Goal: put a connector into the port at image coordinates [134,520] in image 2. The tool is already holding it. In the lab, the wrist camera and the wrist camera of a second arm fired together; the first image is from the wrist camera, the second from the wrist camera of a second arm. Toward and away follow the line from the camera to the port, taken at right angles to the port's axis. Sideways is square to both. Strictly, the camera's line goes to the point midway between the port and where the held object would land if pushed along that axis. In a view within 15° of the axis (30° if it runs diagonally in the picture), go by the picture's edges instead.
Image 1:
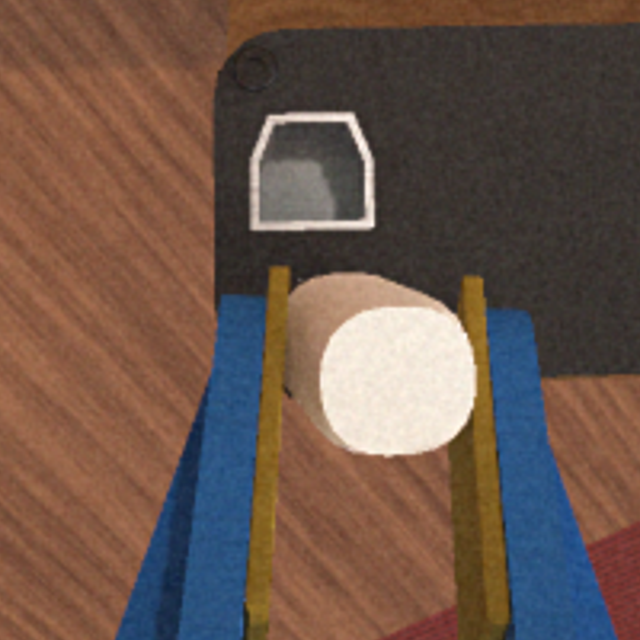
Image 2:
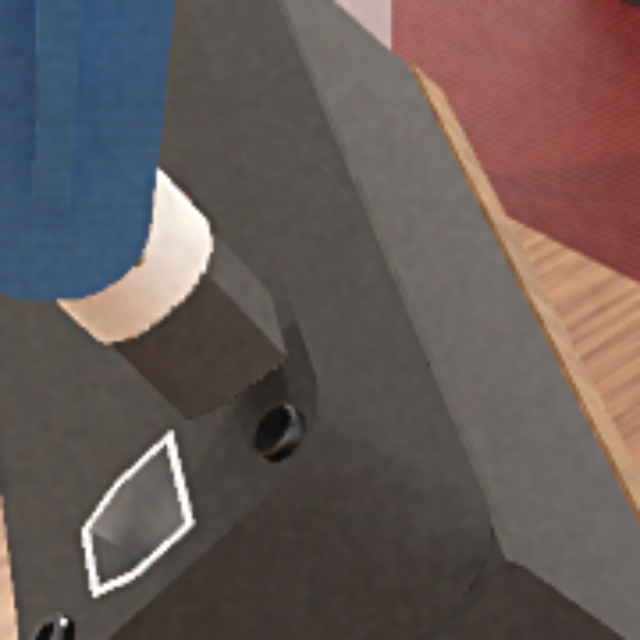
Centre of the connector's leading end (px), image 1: [331, 329]
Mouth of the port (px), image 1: [311, 171]
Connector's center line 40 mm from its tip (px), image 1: [385, 370]
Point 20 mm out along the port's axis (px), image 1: [315, 146]
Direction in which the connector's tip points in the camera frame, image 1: [-0.16, 0.11, 0.98]
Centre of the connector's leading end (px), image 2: [231, 362]
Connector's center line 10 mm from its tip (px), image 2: [168, 297]
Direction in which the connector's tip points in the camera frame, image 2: [0.61, 0.60, 0.52]
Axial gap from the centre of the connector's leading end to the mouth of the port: 4.9 mm
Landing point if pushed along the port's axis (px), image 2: [265, 386]
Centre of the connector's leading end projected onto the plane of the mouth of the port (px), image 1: [329, 331]

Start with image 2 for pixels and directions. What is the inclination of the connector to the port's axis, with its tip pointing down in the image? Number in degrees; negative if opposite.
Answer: 9

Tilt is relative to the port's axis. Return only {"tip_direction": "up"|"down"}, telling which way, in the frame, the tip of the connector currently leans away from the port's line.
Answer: {"tip_direction": "down"}

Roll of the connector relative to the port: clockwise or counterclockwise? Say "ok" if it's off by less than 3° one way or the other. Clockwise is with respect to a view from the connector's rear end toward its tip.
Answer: ok

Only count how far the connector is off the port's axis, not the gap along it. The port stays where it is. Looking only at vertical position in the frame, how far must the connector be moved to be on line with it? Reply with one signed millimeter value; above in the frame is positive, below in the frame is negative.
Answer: -19.0 mm

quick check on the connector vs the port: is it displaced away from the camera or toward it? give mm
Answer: toward the camera, 6.9 mm

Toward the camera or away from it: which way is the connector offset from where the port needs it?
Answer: Toward
